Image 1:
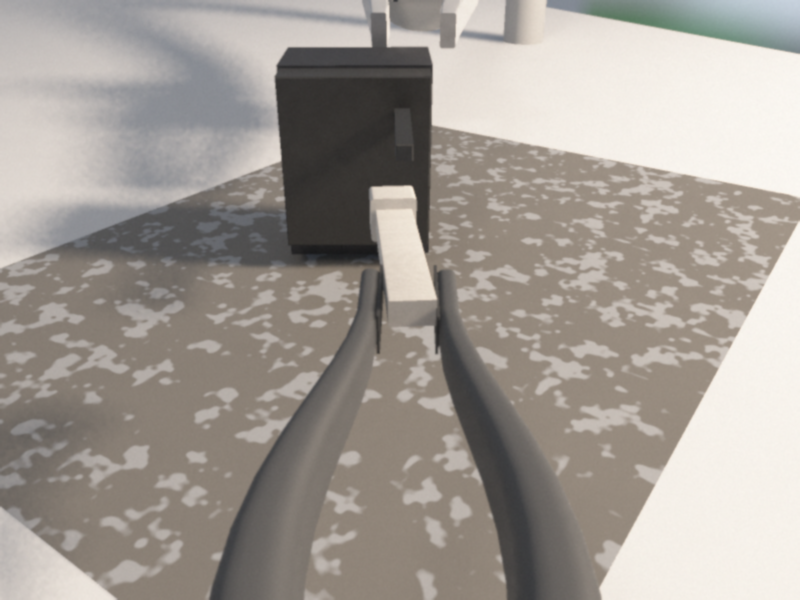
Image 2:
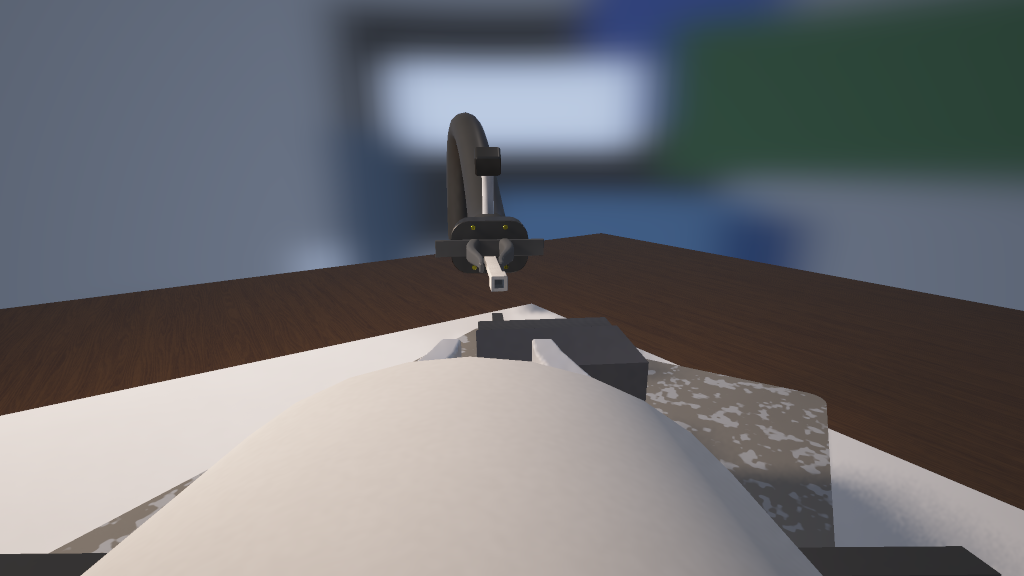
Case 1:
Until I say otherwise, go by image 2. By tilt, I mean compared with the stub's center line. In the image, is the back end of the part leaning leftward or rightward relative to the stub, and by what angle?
Leftward, 2.7°

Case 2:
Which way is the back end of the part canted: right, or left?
It's canted left.

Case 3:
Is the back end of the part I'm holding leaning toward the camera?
Yes.

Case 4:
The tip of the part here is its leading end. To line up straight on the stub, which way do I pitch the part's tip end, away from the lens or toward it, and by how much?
Toward the lens, 4.1°

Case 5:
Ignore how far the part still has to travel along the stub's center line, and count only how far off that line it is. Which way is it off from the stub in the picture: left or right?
Right

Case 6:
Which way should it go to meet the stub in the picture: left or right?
Left

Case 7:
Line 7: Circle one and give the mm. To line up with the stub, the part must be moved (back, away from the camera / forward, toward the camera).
Back, away from the camera, 4 mm

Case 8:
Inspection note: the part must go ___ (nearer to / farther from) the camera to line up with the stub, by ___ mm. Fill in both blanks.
Farther from, 4 mm
